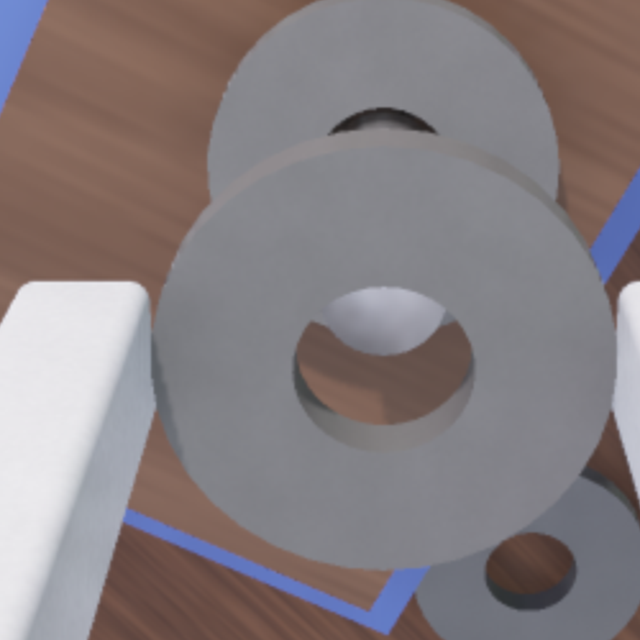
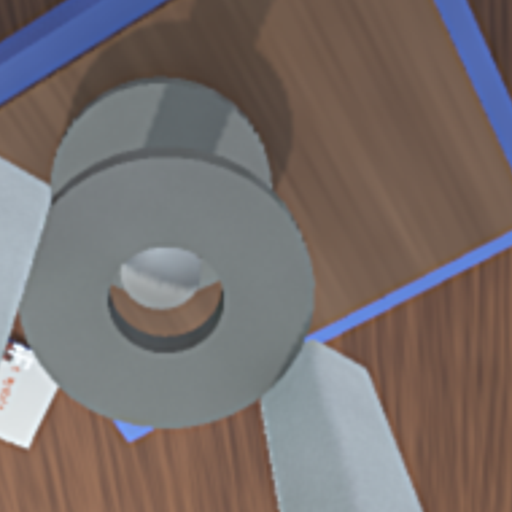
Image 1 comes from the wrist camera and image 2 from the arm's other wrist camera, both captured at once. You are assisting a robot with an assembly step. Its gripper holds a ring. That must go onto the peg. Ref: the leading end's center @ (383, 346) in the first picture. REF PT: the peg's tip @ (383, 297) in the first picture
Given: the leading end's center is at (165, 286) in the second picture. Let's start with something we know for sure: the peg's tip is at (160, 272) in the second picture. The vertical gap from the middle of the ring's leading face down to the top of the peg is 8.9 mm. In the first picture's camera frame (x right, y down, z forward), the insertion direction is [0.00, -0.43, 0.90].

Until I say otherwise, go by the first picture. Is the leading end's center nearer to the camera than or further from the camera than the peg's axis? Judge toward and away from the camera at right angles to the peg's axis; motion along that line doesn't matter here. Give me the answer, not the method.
further

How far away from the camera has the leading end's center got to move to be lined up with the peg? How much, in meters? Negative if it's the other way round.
-0.002

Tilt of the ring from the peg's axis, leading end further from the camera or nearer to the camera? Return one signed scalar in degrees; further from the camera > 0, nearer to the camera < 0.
0.0
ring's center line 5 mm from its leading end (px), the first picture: (383, 367)
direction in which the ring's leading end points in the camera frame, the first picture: [0.00, -0.43, 0.90]
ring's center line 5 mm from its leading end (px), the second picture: (166, 299)
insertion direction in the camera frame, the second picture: [0.00, -0.43, 0.90]
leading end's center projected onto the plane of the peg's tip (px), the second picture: (165, 264)
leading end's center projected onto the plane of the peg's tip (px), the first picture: (383, 311)
